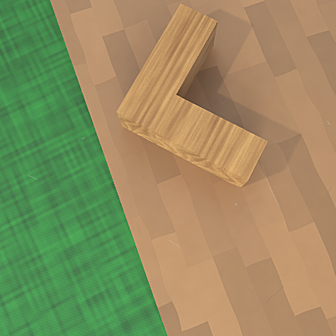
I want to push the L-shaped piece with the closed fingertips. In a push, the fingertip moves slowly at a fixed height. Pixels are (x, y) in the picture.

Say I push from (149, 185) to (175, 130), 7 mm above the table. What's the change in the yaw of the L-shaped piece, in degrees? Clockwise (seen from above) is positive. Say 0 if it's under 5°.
0
